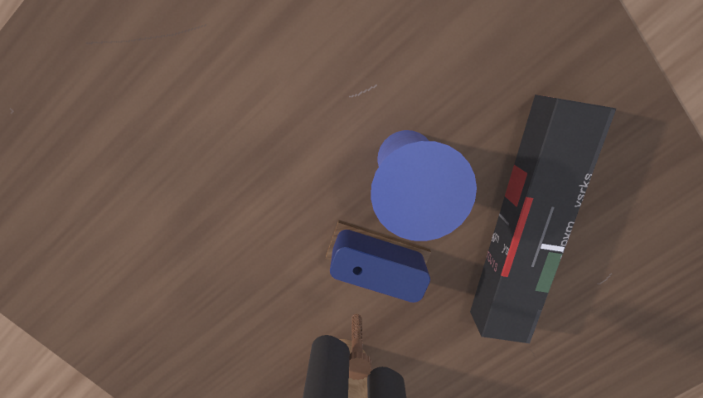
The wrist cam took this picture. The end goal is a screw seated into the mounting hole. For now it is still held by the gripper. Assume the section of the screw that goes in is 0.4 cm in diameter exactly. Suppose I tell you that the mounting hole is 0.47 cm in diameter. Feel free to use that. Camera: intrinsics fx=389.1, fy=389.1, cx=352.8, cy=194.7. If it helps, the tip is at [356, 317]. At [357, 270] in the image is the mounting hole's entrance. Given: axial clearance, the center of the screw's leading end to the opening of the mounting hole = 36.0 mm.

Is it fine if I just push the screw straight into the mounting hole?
Yes. It's lined up and straight, so push it straight in.
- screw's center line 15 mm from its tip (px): [357, 344]
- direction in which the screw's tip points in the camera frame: [0.00, -0.35, 0.94]
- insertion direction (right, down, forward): [0.01, -0.32, 0.95]
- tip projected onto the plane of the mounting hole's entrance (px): [356, 271]
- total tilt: 2 deg
